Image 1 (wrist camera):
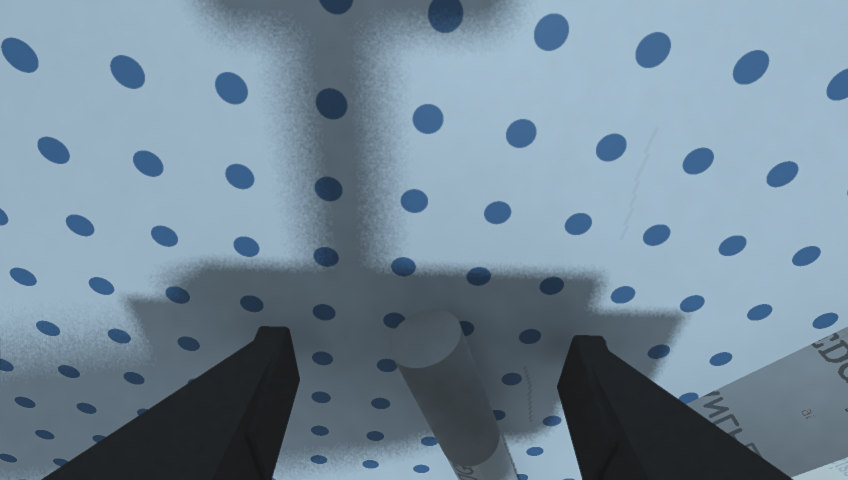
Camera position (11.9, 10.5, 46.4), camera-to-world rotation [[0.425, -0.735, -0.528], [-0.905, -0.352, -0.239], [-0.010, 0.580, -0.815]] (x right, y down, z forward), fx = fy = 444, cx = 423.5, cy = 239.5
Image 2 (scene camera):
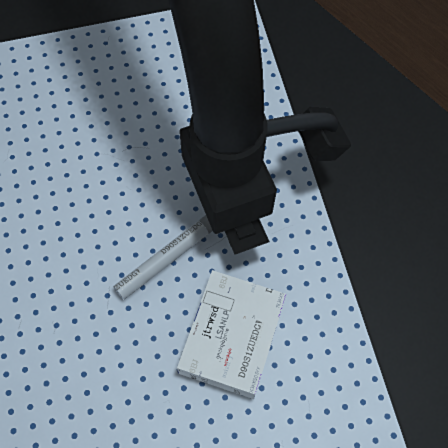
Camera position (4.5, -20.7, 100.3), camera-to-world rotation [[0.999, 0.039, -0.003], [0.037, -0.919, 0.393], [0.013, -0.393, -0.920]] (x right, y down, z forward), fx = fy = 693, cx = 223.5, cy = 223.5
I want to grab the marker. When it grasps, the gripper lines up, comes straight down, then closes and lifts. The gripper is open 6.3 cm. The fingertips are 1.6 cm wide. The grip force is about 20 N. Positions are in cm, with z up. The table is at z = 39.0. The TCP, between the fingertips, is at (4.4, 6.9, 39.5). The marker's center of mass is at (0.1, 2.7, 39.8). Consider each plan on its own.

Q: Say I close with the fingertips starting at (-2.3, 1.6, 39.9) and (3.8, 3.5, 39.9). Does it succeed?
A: No.

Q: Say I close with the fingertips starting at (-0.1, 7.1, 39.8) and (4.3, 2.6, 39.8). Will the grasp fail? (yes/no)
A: no

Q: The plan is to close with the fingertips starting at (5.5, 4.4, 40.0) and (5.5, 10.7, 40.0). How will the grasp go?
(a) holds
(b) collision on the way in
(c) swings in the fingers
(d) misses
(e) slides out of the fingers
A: e

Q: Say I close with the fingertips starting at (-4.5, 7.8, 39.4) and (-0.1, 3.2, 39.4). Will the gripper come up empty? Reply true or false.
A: true

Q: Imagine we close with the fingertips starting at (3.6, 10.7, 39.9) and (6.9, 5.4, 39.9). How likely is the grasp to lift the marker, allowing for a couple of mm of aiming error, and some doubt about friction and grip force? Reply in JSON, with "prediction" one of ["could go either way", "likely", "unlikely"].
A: {"prediction": "could go either way"}
